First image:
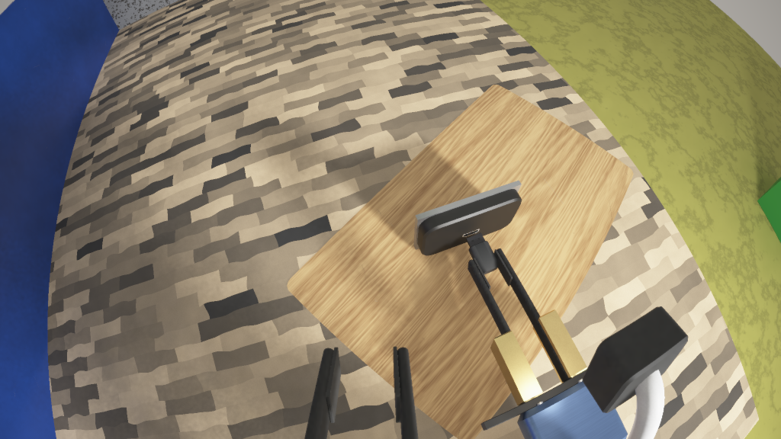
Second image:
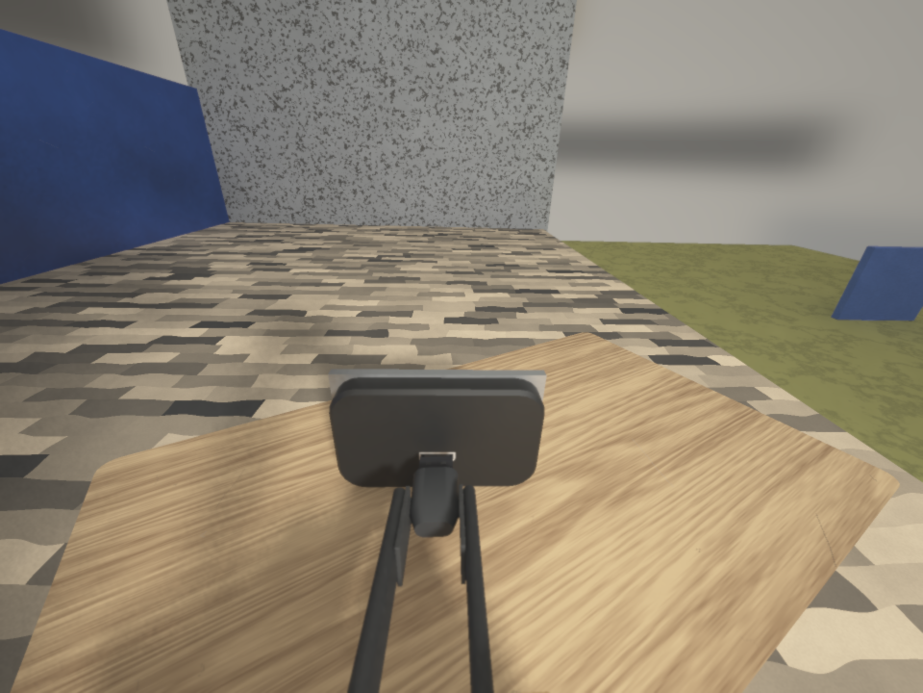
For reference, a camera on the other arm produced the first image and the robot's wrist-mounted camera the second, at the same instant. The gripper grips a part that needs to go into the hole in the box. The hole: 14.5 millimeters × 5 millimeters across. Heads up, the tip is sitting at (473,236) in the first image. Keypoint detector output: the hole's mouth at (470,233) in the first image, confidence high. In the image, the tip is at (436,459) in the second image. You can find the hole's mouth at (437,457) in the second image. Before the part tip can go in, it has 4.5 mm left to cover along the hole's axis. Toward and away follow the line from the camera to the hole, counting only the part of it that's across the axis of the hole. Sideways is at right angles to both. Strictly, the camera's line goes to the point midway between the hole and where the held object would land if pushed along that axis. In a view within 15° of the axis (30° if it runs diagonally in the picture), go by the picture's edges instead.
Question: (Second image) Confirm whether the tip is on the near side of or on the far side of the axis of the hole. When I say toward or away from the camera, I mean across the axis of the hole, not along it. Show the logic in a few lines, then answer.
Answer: The second image: tip at (436,459), hole at (437,457)
The first image: tip at (473,236), hole at (470,233)
Let g be the gap along the axis, d the offset away from the second image's camera, and s the offset to the right in the second image
s ≈ -0.2 mm
In the second image it looks 0.8 mm out along the axis: 0.69 g + 0.73 d = 0.8
In the first image it looks 3.2 mm out along the axis: 0.94 g + 0.31 d + 0.12 s = 3.2
Solving: g = 4.5 mm, d = -3.1 mm
=> near side
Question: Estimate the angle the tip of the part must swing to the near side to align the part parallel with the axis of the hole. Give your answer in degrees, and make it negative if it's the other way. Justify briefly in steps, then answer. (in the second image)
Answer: Tip at (436,459)
30 mm back along its center line: (434,520)
If it were straight, that would be at (434,520)
The difference has a component of 0.0 px to the near side
At about 1.91 px/mm, that's 0.0 / 1.91 = 0.0 mm
Its rear end leans asin(0.0 / 30) = 0° that way
=> 0
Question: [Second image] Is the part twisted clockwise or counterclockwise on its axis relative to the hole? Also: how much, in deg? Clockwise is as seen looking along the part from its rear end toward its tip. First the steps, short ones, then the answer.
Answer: Across its tip, its midline runs from (420,460) to (452,459)
Matched to the hole, that would run from (420,459) to (452,459)
So it's rolled about 2° counterclockwise
=> counterclockwise, 2°
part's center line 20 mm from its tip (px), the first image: (483,256)
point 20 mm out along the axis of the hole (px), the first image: (480,253)
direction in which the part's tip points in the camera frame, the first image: [-0.34, -0.82, 0.45]
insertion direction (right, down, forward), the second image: [-0.03, -0.45, 0.89]
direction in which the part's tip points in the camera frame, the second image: [-0.03, -0.45, 0.89]
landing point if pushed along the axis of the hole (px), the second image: (436,452)
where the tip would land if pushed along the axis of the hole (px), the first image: (471,231)
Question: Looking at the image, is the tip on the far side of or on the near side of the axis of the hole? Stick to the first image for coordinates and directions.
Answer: near side
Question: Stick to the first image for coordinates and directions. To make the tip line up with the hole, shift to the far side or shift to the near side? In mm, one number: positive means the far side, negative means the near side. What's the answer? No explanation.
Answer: 3.0
